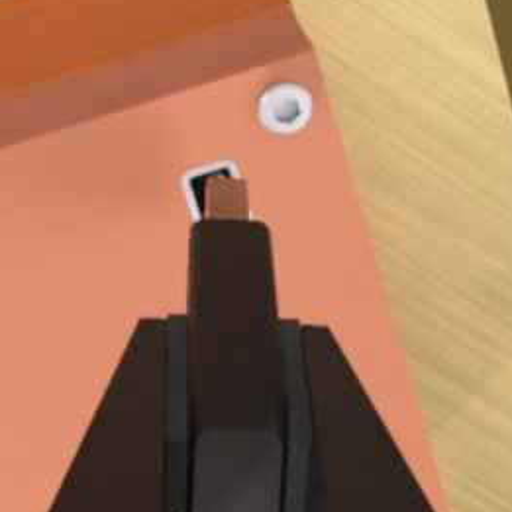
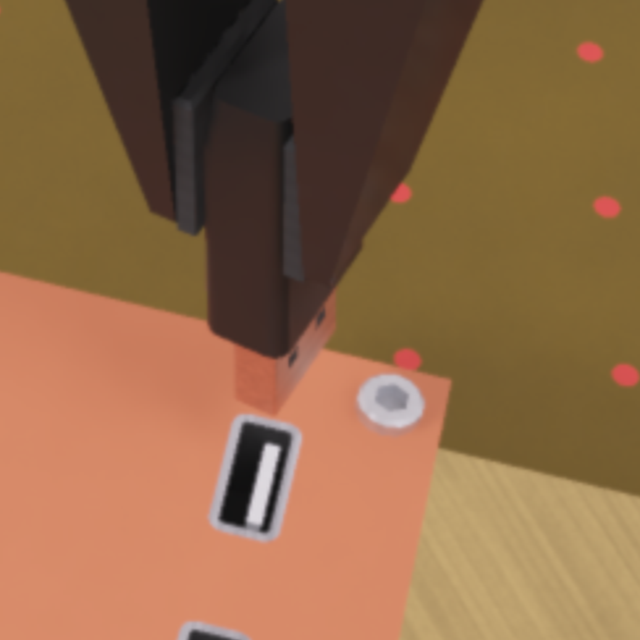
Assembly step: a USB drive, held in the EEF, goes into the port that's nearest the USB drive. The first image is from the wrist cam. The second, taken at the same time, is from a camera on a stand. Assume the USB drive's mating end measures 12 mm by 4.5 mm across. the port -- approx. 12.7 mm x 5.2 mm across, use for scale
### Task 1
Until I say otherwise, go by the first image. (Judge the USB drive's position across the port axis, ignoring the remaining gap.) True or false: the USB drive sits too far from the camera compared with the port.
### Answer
False
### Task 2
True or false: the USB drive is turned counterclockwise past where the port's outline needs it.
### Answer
False
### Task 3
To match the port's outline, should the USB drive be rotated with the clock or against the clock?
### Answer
against
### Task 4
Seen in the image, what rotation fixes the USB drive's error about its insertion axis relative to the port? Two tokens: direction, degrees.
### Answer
anticlockwise 18.0
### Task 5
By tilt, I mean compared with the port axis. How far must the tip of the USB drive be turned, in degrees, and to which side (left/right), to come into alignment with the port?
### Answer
8.2 degrees, left
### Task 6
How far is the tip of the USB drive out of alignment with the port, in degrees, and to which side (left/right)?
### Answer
8.2 degrees, right
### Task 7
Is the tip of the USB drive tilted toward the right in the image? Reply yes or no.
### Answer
yes
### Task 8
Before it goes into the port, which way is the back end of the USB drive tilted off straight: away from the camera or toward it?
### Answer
The back end is tilted 2.1° away from the camera.
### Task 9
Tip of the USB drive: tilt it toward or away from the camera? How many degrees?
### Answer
Away, 2.1°
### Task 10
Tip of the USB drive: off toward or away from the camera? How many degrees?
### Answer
Toward, 2.1°
